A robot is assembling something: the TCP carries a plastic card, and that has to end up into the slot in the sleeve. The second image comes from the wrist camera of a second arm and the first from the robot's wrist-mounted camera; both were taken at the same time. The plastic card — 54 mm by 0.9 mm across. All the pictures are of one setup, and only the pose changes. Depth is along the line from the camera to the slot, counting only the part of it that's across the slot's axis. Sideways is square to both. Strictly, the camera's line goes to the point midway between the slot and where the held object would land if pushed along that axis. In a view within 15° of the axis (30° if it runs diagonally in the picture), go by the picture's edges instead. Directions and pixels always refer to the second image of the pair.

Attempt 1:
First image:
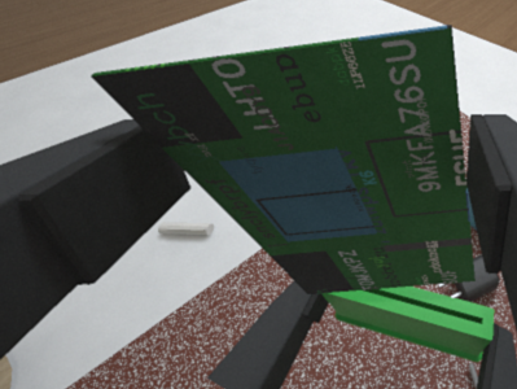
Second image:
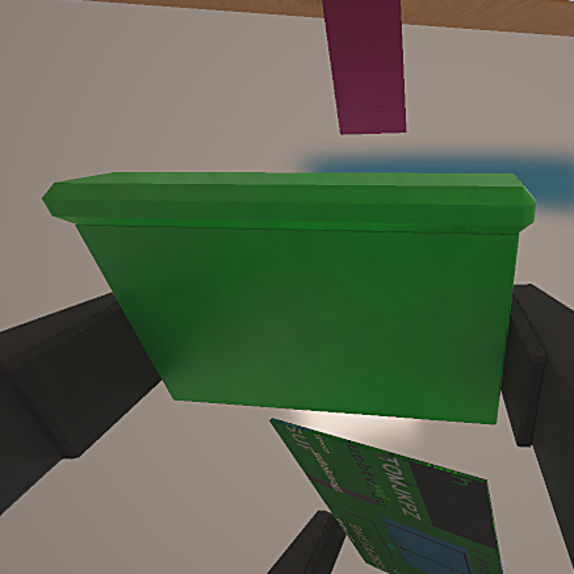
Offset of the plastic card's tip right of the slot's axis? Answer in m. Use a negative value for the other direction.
0.003
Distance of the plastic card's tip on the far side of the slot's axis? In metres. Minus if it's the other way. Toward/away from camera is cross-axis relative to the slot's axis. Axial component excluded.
-0.003
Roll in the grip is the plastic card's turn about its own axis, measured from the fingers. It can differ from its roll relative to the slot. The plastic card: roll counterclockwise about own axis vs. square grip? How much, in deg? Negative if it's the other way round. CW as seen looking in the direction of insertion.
0
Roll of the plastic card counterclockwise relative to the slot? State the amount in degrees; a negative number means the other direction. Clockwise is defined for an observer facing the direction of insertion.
15
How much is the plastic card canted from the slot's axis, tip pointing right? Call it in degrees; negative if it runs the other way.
-9
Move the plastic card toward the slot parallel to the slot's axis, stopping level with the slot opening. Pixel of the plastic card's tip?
(352, 397)

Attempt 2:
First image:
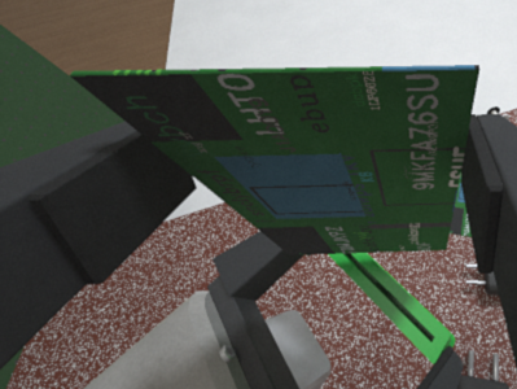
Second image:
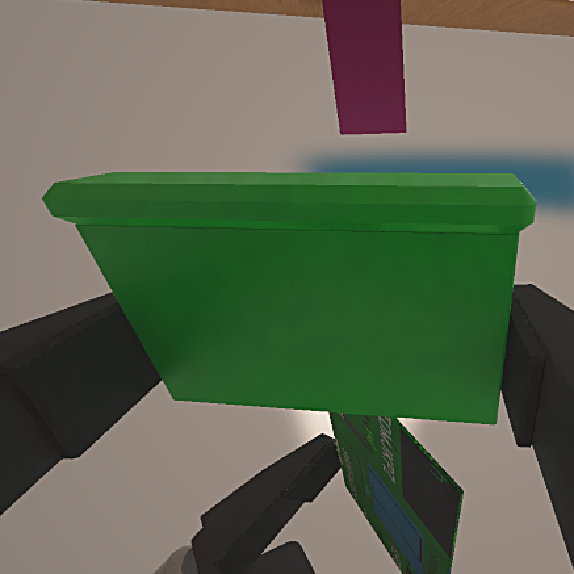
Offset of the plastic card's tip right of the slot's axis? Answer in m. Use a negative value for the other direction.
0.006
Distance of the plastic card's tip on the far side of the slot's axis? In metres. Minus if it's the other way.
0.003
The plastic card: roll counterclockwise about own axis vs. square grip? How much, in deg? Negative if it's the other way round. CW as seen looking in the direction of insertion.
0
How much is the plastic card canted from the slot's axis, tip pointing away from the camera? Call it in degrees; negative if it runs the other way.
-4
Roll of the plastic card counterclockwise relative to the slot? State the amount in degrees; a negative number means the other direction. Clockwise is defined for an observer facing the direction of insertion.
40
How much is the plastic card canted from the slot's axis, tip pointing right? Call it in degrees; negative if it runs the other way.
1
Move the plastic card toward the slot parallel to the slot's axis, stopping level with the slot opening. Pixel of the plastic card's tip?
(365, 373)

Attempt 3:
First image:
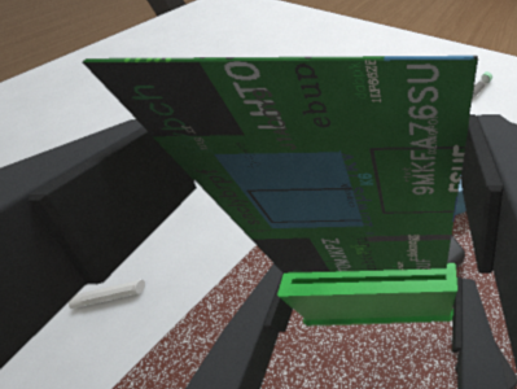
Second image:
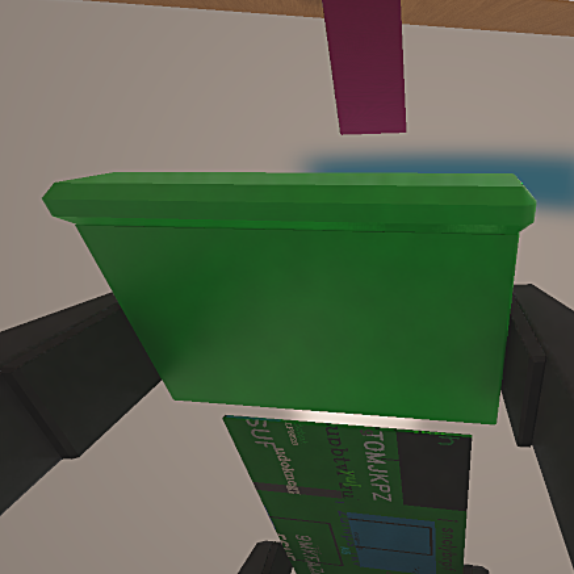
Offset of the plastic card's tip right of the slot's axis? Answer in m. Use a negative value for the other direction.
0.000
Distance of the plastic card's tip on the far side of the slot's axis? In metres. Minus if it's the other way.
0.000
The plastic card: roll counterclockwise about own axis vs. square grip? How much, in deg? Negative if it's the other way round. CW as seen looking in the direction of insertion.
0
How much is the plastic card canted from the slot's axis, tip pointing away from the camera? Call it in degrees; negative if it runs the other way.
0
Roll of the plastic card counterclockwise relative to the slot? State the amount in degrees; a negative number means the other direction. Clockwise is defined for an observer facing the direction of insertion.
0
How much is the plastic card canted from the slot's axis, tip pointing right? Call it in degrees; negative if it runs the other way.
0
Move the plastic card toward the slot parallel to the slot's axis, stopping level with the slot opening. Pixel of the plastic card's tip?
(335, 392)

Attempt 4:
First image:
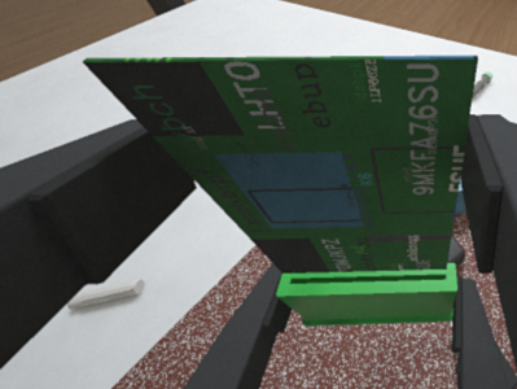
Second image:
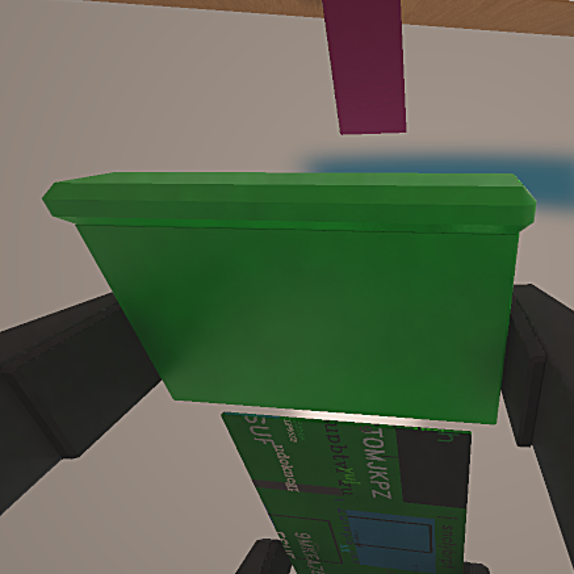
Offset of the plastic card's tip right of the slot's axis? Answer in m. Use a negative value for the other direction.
0.000
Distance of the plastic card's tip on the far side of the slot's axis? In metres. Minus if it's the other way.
0.000
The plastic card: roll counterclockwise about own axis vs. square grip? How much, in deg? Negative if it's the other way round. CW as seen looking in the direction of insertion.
0
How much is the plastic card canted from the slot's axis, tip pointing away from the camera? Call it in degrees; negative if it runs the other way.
0
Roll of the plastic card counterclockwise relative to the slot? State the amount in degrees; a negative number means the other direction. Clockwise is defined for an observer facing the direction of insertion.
0
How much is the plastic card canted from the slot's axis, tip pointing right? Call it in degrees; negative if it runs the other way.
0
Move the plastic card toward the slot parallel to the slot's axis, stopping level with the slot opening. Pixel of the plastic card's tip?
(335, 392)

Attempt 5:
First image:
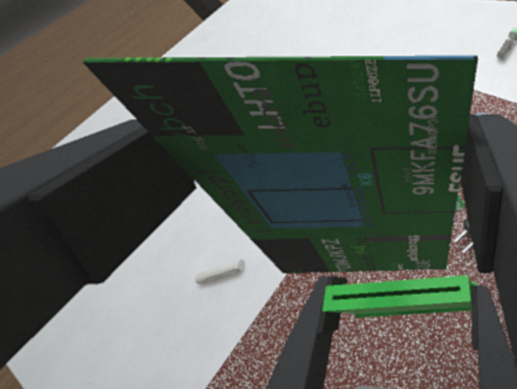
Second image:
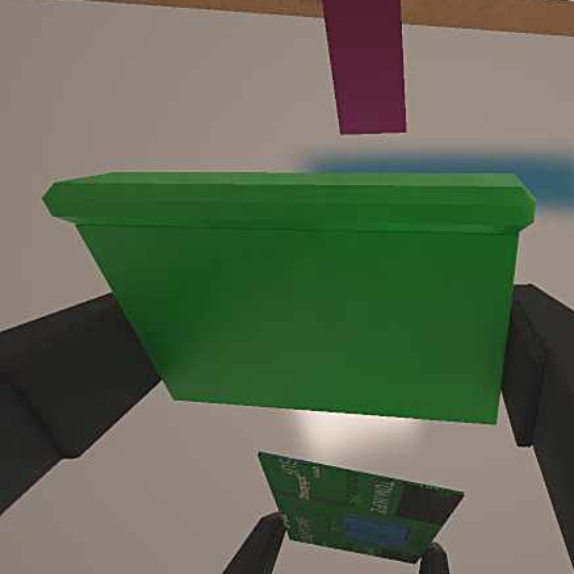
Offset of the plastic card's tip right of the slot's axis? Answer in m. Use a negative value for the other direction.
0.002
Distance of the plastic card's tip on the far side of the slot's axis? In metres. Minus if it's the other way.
0.003
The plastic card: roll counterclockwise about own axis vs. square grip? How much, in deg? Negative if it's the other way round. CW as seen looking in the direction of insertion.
0
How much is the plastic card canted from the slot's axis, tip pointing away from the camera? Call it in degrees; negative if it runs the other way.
-14
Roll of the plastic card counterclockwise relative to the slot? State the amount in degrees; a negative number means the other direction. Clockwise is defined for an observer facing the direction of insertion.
0
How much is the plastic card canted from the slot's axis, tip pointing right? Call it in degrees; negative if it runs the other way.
6
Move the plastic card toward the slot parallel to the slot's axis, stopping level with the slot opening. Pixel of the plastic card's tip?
(342, 377)
